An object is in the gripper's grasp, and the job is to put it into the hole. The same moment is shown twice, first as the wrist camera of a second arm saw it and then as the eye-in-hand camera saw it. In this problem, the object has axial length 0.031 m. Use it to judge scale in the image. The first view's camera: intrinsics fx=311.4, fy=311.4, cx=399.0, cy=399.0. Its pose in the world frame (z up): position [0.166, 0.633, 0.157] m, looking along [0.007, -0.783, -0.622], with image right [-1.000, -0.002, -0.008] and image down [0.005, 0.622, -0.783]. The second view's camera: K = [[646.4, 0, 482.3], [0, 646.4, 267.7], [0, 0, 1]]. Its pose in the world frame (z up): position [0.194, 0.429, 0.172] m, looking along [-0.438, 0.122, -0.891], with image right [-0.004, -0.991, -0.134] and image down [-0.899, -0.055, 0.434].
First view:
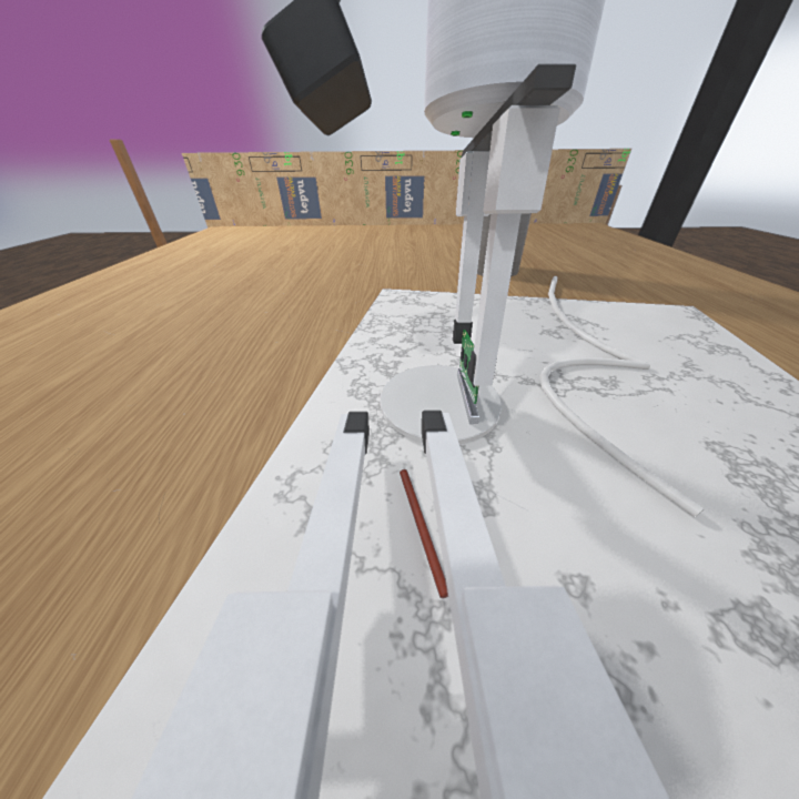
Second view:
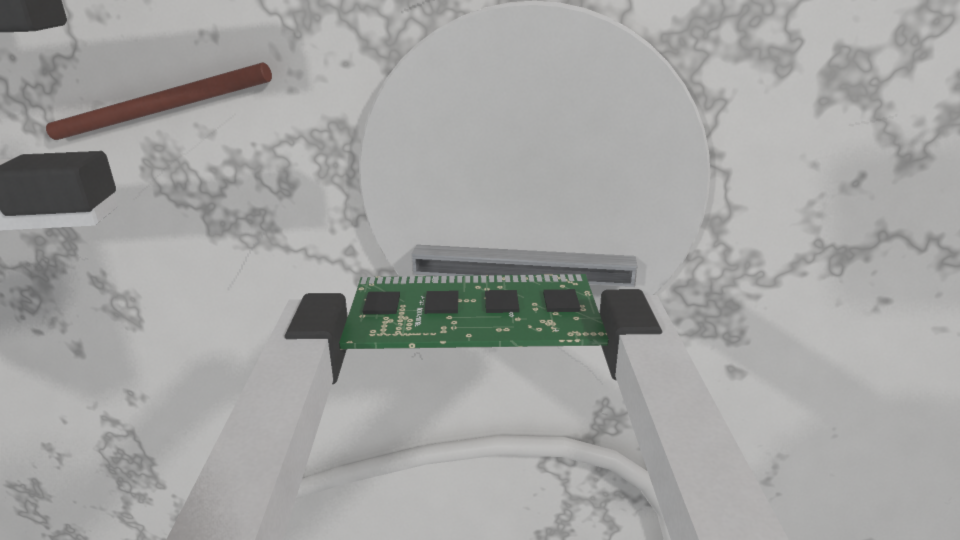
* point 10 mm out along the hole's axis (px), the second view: (518, 287)
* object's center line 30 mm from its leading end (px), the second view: (474, 342)

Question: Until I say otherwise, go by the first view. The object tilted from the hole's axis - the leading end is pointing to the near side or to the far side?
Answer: near side

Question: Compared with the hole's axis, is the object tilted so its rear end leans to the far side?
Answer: yes
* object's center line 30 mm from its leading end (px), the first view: (471, 343)
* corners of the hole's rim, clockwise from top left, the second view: (415, 258), (632, 270), (631, 283), (416, 271)
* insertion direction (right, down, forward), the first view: [0.01, 0.78, 0.62]
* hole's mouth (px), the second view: (521, 271)
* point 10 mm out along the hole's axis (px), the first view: (469, 379)
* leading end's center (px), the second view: (473, 277)
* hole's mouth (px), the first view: (467, 390)

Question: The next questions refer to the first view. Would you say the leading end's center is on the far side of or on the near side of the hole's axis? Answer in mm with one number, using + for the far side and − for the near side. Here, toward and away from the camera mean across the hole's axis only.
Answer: -11.9

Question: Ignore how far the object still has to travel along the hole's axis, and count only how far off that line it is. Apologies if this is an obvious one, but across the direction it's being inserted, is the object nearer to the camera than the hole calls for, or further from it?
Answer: nearer

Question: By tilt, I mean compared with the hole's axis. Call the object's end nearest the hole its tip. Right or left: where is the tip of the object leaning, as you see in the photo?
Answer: right

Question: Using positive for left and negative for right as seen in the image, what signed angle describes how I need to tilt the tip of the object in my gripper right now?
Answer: 2°
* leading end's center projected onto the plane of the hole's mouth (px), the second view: (480, 255)
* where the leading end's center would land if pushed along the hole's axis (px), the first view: (464, 399)
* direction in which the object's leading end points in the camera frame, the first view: [0.00, 0.87, 0.50]
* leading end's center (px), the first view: (466, 383)
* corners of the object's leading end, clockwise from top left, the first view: (459, 368), (461, 368), (476, 403), (473, 403)
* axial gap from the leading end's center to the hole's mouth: 14.0 mm

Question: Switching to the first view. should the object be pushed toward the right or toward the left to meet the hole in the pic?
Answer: toward the right

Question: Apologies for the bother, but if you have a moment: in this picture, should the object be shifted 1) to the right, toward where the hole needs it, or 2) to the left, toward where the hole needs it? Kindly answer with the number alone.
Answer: 1

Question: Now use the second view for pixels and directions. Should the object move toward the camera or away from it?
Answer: away
